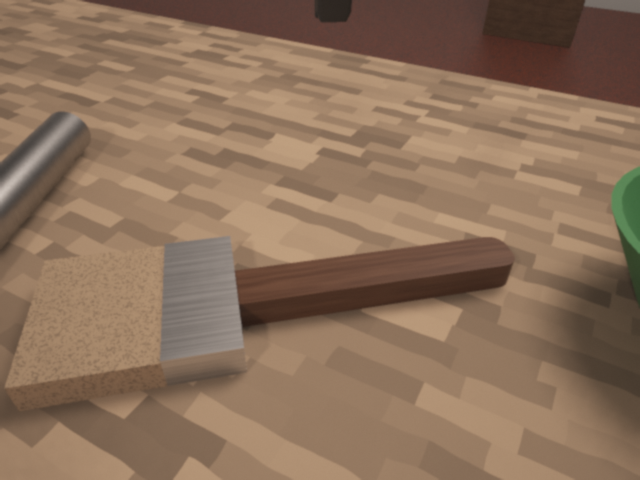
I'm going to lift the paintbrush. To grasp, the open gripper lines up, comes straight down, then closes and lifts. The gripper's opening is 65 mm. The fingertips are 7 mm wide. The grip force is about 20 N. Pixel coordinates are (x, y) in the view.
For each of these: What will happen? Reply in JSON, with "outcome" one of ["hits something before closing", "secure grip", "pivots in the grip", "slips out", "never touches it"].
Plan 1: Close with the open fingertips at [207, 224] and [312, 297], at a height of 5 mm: {"outcome": "hits something before closing"}
